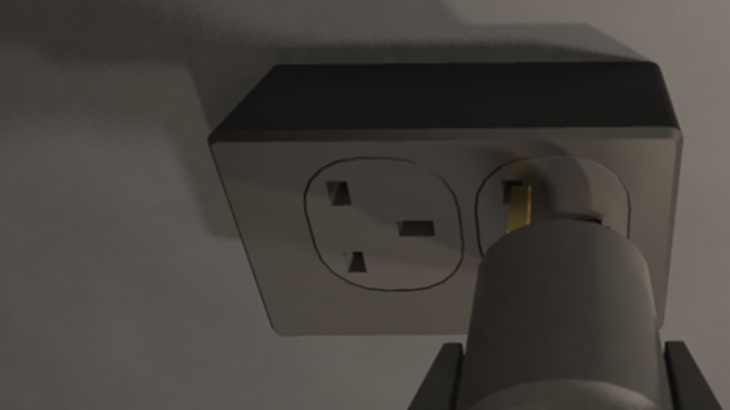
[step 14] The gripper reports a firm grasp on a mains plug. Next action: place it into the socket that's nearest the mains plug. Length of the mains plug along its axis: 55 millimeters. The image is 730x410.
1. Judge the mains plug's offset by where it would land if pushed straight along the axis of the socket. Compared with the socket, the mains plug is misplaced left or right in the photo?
Right
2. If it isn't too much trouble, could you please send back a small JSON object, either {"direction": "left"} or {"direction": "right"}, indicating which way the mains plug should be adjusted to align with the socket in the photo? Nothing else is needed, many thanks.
{"direction": "left"}
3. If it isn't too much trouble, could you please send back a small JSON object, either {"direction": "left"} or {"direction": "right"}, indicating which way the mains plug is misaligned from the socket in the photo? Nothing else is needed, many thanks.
{"direction": "right"}
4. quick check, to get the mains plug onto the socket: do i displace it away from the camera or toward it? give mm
away from the camera, 1.0 mm
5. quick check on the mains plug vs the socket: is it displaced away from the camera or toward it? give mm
toward the camera, 1.0 mm
